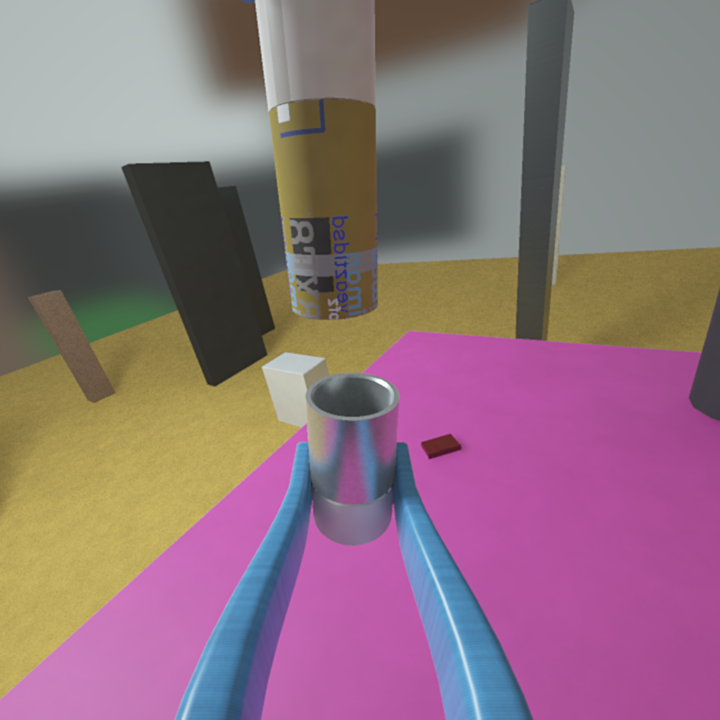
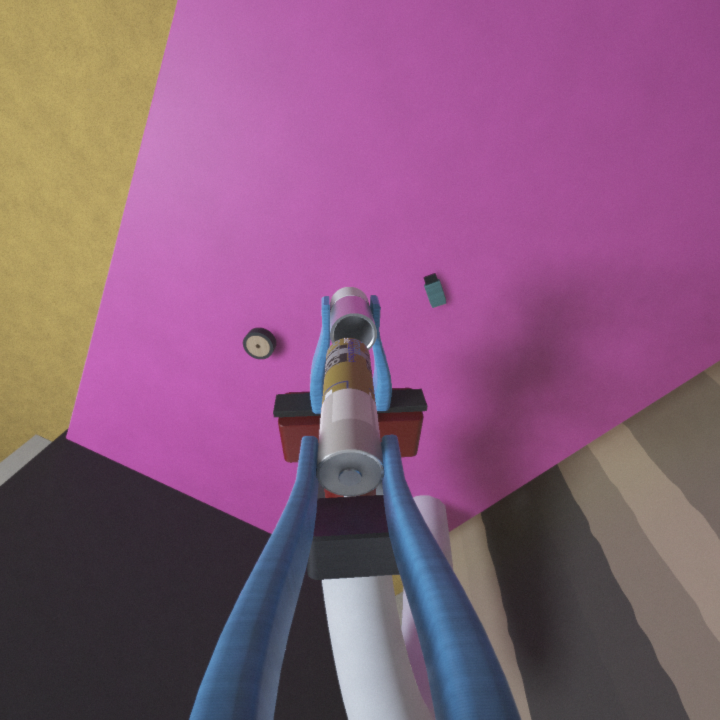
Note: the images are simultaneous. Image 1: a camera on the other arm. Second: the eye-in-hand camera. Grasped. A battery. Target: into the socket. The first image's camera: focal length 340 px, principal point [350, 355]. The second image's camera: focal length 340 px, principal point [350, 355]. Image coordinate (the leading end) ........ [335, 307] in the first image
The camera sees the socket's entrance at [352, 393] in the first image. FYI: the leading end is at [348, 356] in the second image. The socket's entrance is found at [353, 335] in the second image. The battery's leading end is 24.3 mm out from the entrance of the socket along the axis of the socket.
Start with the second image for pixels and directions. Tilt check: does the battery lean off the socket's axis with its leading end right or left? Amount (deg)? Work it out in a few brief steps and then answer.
Leading end at [348, 356]
50 mm back along its center line: [349, 429]
If it were straight, that would be at [355, 426]
The difference has a component of 5.9 px left
At about 2.82 px/mm, that's 5.9 / 2.82 = 2.1 mm
Its tail end leans asin(2.1 / 50) = 2° that way, so its leading end points right
Final answer: right, 2 degrees
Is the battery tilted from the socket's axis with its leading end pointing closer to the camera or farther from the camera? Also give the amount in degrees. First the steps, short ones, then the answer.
If it were straight, the battery would be seen about 30° from end-on
It's seen about 31° from end-on
Its tail end leans 31 - 30 = 1° farther from the camera, so its leading end points closer to the camera
Final answer: closer, 1 degree
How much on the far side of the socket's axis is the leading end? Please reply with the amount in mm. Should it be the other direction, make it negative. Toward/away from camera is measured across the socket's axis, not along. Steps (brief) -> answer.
The second image: leading end at [348, 356], socket at [353, 335]
The first image: leading end at [335, 307], socket at [352, 393]
Let g be the gap along the axis, d the offset away from the second image's camera, and s the offset to the right in the second image
s ≈ -4.1 mm
In the second image it looks 9.9 mm out along the axis: 0.45 g + 0.89 d + 0.02 s = 9.9
In the first image it looks 21.3 mm out along the axis: 0.87 g - 0.5 d + 0.05 s = 21.3
Solving: g = 24.1 mm, d = -1.0 mm
Final answer: -1.0
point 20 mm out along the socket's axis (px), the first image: [352, 324]
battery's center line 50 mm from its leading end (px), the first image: [318, 47]
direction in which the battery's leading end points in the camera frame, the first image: [0.04, 0.91, 0.42]
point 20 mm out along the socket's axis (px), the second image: [356, 353]
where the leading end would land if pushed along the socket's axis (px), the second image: [345, 334]
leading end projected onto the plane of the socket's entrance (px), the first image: [337, 392]
